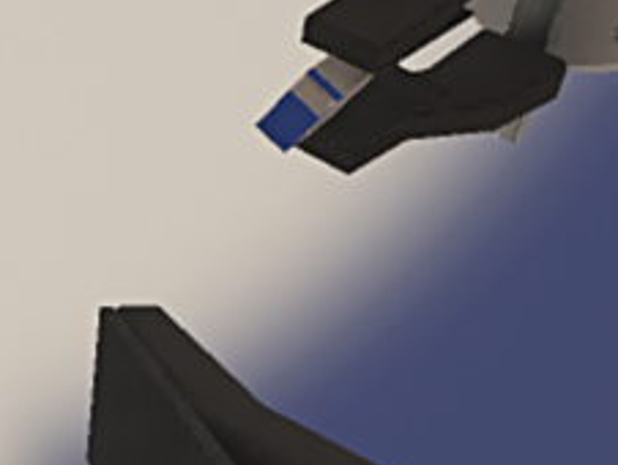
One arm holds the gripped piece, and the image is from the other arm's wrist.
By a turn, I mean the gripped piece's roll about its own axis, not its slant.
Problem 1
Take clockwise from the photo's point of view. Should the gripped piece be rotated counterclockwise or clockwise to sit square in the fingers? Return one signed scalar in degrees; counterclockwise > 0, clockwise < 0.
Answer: 25

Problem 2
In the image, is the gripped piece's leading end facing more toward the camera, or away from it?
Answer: toward

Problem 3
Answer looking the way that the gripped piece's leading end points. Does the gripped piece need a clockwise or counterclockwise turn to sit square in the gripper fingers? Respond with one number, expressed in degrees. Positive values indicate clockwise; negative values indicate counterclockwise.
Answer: 25

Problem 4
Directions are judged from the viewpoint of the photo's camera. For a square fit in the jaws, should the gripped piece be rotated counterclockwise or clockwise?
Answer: counterclockwise
